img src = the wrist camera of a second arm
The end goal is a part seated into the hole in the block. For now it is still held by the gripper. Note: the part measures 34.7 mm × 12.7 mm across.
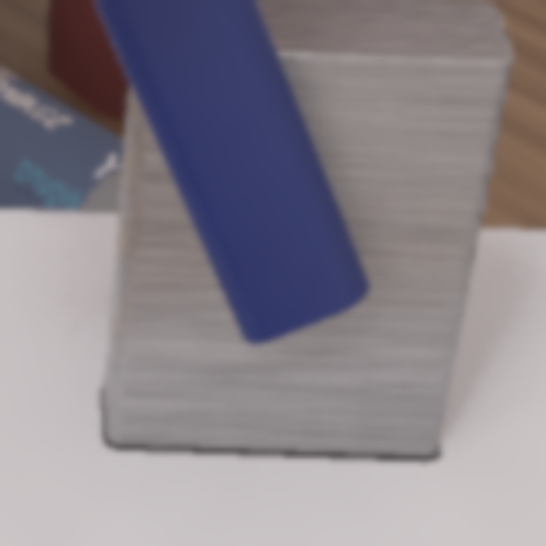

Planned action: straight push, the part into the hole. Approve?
Yes. It's lined up and straight, so guide it straight in.

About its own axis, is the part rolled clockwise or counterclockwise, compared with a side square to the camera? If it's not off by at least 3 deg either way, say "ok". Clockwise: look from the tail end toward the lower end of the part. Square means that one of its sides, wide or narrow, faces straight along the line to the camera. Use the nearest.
counterclockwise
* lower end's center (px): (268, 418)
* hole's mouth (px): (269, 421)
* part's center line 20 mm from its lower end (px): (292, 244)
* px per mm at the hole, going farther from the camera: 5.1
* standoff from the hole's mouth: 0.2 mm
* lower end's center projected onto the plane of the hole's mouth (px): (268, 420)
